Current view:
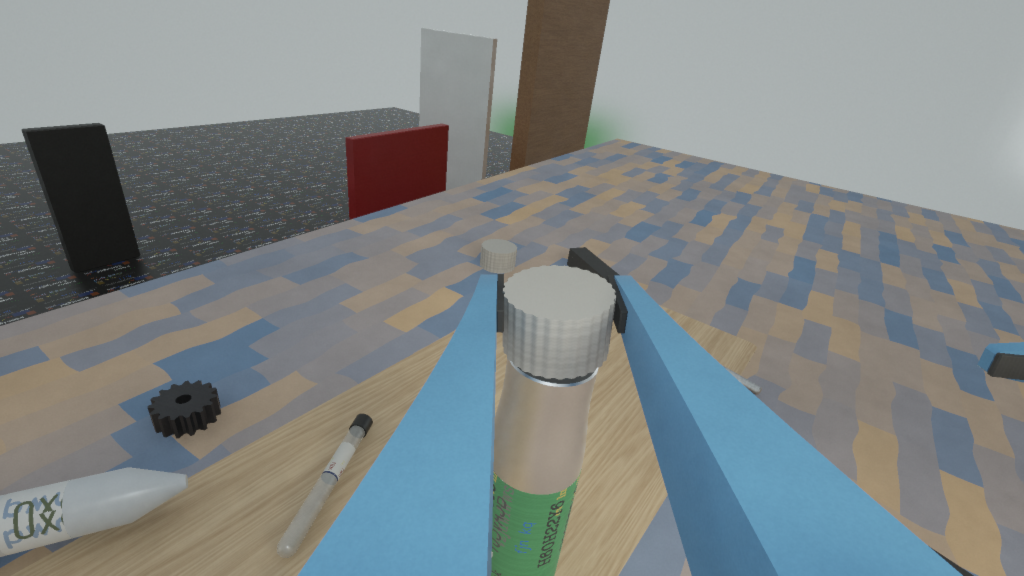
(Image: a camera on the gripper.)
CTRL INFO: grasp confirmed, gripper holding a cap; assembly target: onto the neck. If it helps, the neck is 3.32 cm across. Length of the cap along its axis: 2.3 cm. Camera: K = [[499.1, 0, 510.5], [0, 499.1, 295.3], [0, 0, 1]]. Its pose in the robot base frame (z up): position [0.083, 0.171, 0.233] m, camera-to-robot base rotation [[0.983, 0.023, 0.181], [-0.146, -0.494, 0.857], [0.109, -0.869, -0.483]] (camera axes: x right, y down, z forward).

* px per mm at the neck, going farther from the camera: 1.6
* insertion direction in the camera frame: [-0.11, 0.87, 0.48]
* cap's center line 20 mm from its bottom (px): (558, 297)
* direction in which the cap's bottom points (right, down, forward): [-0.01, 0.87, 0.50]
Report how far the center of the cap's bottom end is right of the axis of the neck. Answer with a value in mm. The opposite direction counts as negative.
-0.1
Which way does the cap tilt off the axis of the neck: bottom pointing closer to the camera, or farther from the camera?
farther
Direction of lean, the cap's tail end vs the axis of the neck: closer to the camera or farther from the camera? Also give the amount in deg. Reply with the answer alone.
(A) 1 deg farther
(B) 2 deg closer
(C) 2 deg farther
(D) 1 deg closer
B
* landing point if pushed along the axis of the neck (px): (553, 355)
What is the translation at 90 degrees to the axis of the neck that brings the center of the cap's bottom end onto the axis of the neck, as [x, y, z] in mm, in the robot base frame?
[-0.1, -0.4, 0.0]
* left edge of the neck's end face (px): (510, 347)
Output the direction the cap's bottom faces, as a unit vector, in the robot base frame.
[0.10, 0.00, -1.00]
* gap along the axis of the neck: 4.2 mm
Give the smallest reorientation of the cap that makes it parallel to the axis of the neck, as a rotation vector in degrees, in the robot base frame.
[0, 6, 0]
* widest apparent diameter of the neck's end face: 88 px
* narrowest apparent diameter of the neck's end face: 50 px
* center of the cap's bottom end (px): (555, 345)
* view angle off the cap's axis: 55 deg
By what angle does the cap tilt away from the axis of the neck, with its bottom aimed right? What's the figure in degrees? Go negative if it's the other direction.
5
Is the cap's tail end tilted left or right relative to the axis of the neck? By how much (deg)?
left, 5 deg
